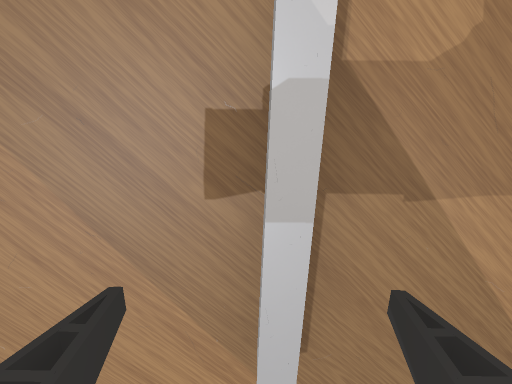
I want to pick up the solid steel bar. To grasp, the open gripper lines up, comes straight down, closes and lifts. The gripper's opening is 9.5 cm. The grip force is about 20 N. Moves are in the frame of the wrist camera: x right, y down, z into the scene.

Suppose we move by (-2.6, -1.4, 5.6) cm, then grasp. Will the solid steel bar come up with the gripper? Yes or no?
No

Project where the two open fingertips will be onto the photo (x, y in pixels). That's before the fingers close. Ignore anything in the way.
(114, 238) and (298, 240)

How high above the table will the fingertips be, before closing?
1.2 cm

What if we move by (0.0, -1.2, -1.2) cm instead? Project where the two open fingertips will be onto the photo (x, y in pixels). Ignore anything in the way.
(111, 273) and (402, 277)

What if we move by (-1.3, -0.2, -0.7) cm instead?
(79, 299) and (360, 302)

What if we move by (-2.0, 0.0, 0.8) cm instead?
(79, 292) and (329, 295)

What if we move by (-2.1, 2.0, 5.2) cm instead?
(120, 307) and (307, 309)
